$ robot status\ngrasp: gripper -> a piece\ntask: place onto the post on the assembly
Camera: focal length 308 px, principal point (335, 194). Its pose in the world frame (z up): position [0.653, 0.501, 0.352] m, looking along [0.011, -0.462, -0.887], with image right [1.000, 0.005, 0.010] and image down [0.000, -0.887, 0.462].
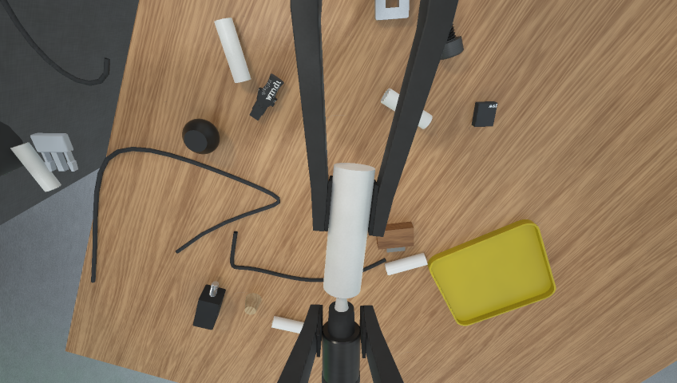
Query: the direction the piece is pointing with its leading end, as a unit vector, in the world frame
[-0.08, -0.97, 0.21]
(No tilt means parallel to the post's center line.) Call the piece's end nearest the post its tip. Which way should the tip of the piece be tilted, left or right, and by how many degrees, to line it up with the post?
Right, 5 degrees
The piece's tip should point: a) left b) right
b
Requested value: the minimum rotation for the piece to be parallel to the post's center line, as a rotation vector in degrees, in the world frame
[0, 1, 5]
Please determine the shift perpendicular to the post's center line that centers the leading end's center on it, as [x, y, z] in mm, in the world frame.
[0.0, 0.0, 0.0]
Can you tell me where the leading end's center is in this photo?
(341, 287)
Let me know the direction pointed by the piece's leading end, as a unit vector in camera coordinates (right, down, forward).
[-0.09, 0.96, 0.26]
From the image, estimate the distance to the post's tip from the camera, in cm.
15.1 cm
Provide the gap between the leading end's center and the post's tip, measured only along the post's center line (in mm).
2.6 mm
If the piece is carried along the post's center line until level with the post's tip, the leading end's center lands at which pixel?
(341, 292)
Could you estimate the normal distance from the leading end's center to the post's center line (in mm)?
0.1 mm
